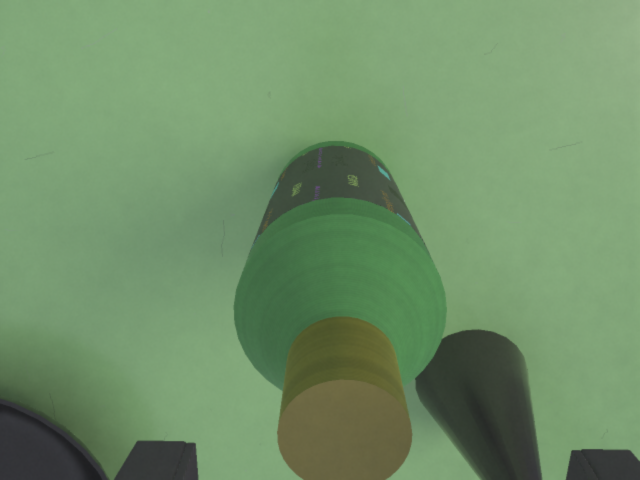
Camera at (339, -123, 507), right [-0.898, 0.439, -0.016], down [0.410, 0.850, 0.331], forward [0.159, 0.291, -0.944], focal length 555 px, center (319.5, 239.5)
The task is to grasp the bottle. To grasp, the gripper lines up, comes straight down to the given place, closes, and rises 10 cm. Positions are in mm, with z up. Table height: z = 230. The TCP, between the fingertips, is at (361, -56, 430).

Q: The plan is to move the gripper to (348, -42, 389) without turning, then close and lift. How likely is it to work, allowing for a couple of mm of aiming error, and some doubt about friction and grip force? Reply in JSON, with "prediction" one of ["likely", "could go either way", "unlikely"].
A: {"prediction": "unlikely"}

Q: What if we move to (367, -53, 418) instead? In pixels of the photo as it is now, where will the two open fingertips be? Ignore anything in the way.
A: (193, 448) and (515, 454)
